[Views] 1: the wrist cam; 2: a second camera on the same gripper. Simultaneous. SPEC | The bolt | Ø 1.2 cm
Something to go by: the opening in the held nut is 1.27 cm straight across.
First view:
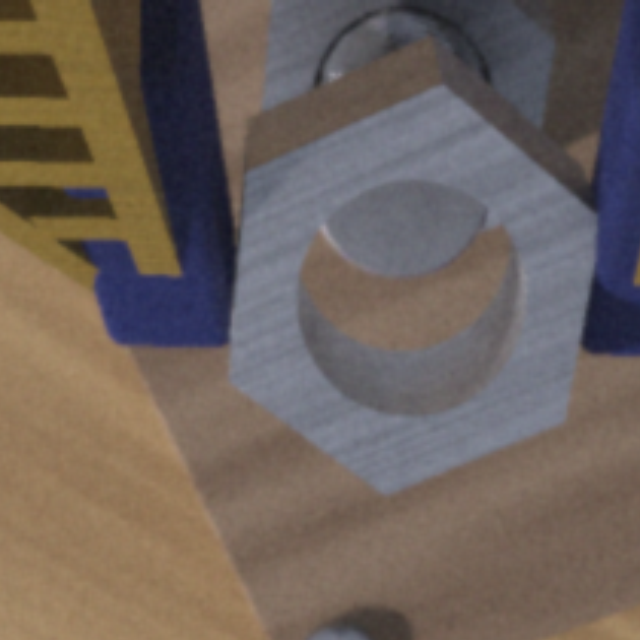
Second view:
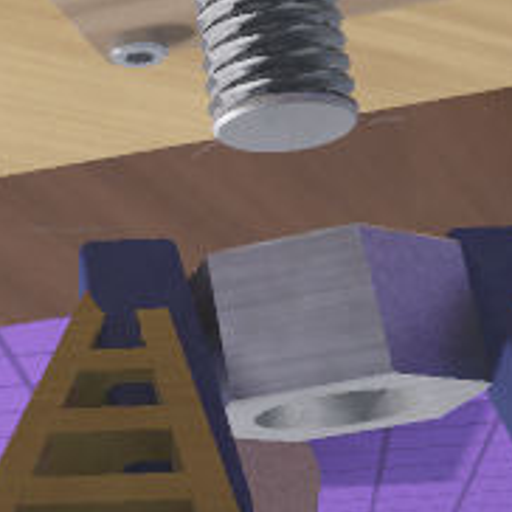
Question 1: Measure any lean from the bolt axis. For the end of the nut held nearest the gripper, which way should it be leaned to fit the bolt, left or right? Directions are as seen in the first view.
left
